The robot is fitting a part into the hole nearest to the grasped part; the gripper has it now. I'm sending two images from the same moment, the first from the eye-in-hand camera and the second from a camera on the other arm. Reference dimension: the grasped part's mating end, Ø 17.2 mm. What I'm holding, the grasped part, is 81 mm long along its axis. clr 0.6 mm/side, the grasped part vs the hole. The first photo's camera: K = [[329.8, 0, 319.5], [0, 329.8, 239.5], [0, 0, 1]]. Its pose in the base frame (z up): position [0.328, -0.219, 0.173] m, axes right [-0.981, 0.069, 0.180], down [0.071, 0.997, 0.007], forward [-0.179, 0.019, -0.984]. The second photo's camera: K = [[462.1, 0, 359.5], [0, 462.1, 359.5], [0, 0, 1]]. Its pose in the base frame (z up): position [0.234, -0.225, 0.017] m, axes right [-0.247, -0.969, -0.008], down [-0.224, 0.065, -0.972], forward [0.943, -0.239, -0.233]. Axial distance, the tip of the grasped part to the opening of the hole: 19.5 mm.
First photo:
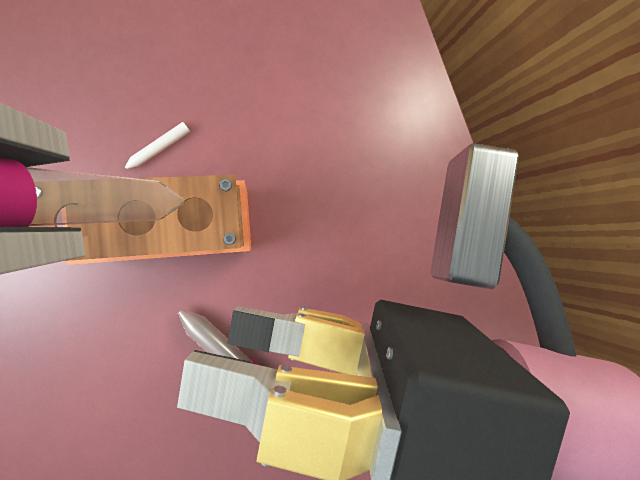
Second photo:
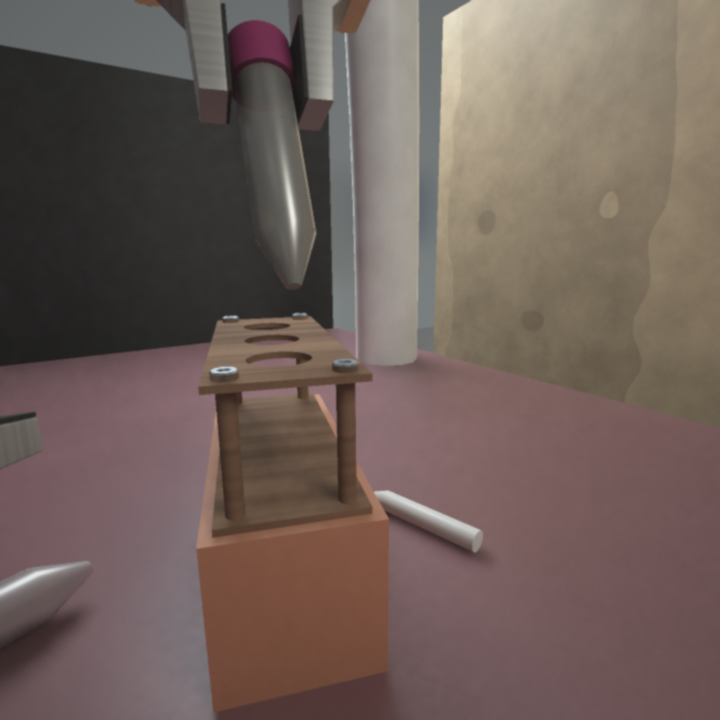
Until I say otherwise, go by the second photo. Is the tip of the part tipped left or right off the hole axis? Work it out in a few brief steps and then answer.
Tip at [293, 286]
50 mm back along its center line: [270, 134]
If it were straight, that would be at [285, 86]
The difference has a component of 17.2 px left
At about 3.67 px/mm, that's 17.2 / 3.67 = 4.7 mm
Its rear end leans asin(4.7 / 50) = 5° that way, so its tip points right
So: right
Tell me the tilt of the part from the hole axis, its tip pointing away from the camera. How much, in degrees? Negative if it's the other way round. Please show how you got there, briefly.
If it were straight, the part would be seen about 86° from end-on
It's seen about 114° from end-on
Its rear end leans 114 - 86 = 28° away from the camera, so its tip points toward the camera
So: -28
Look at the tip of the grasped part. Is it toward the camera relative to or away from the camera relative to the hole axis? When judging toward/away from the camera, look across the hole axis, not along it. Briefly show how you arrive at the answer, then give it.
Tip at [293, 286], hole at [279, 358]
Gap along the axis ≈ 19.5 mm
Pushed straight in, it lands at [296, 355]
Its miss has a component of 2.6 px away from the camera
Scale that way ≈ 0.79 px/mm
Offset = 2.6 / 0.79 = 3.3 mm
So: away
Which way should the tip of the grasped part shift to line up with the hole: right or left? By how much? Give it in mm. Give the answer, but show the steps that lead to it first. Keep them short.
Tip at [293, 286], hole at [279, 358]
Gap along the axis ≈ 19.5 mm
Pushed straight in, it lands at [296, 355]
Its miss has a component of 17.3 px right
Scale that way ≈ 3.58 px/mm
Offset = 17.3 / 3.58 = 4.8 mm
So: left, 4.8 mm
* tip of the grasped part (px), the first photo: [180, 201]
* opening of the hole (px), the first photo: [195, 214]
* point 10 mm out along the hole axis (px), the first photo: [191, 213]
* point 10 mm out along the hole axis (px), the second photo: [277, 323]
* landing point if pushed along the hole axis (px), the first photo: [188, 205]
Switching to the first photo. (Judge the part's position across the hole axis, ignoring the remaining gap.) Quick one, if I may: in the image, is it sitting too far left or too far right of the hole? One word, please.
left
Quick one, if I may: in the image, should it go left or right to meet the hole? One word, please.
right
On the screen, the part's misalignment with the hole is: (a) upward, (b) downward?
(a) upward
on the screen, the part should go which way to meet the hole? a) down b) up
a
